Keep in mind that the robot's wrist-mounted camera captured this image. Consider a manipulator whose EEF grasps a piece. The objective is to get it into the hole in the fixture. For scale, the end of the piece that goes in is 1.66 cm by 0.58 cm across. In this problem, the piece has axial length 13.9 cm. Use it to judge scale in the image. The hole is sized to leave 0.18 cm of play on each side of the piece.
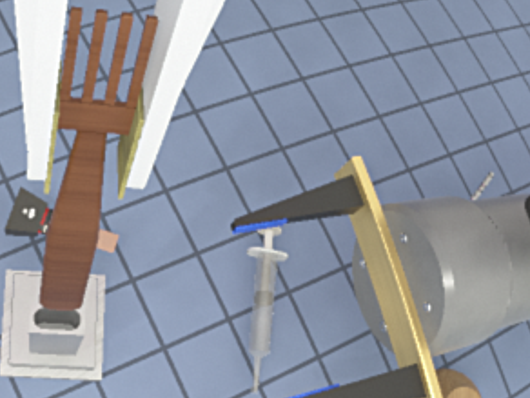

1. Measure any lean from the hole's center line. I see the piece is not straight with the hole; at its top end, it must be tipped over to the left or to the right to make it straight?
It must be tipped to the left.
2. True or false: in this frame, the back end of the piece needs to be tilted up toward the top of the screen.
False
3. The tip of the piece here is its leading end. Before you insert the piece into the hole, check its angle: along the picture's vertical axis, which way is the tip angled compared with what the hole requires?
Down
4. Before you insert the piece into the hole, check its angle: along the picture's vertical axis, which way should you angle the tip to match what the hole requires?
Up
